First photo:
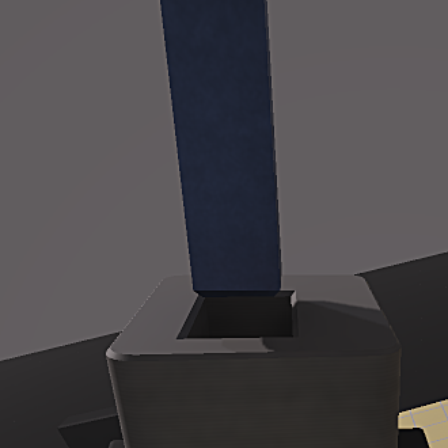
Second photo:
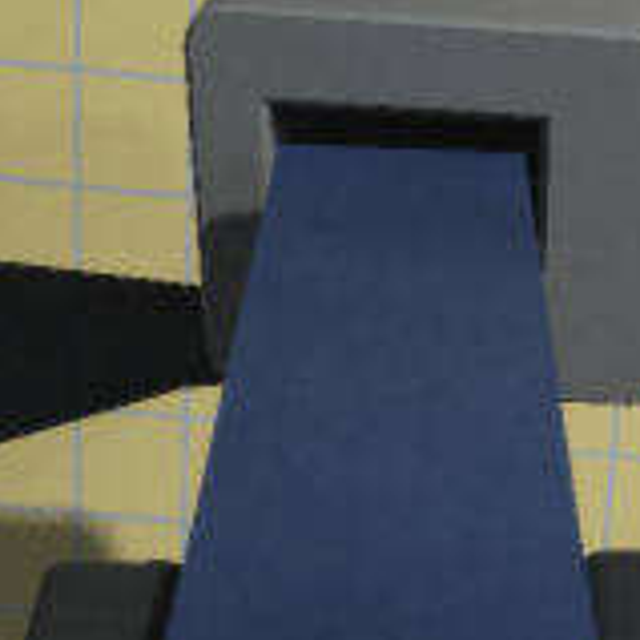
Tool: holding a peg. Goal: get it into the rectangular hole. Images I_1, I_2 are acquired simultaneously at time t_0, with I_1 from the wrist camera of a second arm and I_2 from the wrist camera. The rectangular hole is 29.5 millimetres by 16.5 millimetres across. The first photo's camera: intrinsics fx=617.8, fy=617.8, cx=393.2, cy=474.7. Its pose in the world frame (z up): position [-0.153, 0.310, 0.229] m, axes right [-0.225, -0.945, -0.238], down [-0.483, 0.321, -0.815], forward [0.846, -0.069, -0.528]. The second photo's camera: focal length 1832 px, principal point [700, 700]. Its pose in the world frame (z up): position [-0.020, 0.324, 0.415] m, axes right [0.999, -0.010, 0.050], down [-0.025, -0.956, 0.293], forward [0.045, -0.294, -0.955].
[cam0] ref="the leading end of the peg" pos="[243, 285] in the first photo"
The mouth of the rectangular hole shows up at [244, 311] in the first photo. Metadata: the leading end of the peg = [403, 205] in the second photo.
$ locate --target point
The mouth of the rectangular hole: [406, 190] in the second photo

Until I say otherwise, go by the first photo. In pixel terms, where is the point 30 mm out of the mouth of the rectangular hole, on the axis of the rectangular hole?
[226, 112]
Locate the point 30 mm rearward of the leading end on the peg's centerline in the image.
[226, 79]
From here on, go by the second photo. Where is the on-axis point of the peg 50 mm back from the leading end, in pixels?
[397, 390]
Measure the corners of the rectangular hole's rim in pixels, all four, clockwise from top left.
[267, 106], [541, 123], [537, 269], [275, 254]
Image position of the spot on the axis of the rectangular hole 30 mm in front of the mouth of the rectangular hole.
[380, 285]
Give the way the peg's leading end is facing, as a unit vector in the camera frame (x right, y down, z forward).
[-0.12, -0.55, 0.83]
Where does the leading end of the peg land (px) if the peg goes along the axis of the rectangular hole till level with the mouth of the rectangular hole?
[406, 192]
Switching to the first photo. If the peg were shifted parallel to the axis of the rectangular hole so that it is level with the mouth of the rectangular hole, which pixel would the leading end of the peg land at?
[245, 311]
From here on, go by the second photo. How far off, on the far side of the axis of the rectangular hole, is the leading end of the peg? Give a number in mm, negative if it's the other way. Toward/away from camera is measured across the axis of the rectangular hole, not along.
0.3
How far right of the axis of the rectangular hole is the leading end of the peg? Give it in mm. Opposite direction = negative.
0.1
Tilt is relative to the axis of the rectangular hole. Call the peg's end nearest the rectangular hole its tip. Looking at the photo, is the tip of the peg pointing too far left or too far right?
It's pointing too far left.
